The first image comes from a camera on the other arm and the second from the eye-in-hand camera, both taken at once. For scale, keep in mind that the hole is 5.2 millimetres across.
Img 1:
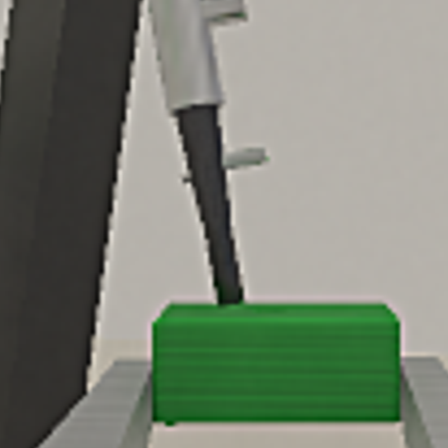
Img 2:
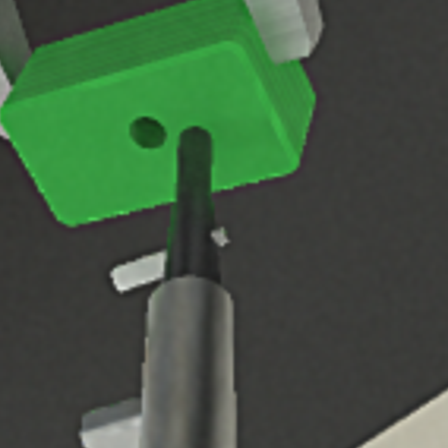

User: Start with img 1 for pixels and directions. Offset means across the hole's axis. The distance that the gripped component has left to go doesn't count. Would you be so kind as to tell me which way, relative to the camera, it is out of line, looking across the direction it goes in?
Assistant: Away from the camera
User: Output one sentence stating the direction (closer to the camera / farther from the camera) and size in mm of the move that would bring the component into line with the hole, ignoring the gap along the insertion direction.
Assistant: Move it 3 mm closer to the camera.
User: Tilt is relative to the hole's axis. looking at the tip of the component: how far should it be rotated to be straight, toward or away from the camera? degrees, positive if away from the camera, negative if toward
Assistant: +5°
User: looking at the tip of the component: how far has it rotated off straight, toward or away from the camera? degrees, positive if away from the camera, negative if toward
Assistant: -5°
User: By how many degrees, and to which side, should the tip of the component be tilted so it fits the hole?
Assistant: 10° to the left
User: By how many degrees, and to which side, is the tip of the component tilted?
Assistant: 10° to the right
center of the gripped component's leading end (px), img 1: (231, 304)
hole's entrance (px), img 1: (269, 309)
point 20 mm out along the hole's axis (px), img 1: (268, 183)
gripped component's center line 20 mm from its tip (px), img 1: (209, 182)
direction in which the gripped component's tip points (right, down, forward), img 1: [0.18, 0.98, -0.08]
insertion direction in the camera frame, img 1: [0.00, 1.00, 0.01]
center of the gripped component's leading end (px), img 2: (195, 139)
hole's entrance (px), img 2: (147, 133)
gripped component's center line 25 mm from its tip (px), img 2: (191, 266)
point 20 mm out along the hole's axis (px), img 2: (107, 226)
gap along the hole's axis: 1 mm
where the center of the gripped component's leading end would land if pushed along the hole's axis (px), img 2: (196, 137)
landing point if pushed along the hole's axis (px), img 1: (231, 308)
